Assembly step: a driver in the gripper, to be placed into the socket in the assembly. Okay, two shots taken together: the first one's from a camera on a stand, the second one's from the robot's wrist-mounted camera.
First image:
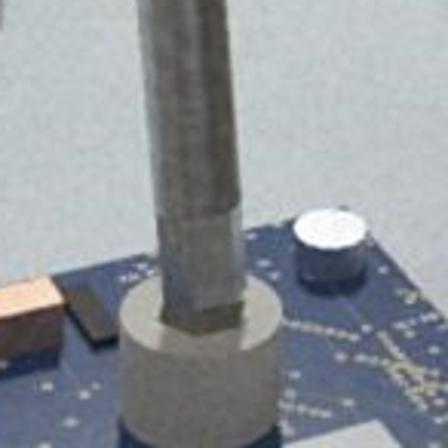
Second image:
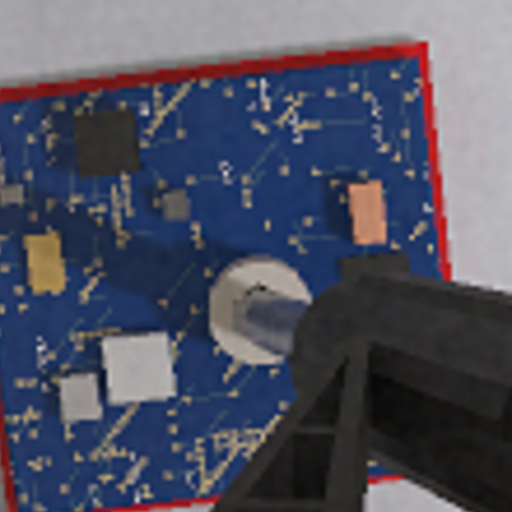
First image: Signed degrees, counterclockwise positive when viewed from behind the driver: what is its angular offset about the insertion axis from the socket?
-6
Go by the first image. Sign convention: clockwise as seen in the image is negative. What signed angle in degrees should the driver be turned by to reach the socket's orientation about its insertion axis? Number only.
6
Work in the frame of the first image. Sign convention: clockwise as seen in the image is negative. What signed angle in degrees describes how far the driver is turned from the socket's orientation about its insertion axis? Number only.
-6
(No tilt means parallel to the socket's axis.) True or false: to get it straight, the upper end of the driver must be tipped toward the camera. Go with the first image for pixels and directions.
True
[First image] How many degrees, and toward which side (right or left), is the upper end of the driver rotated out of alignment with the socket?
5° to the left
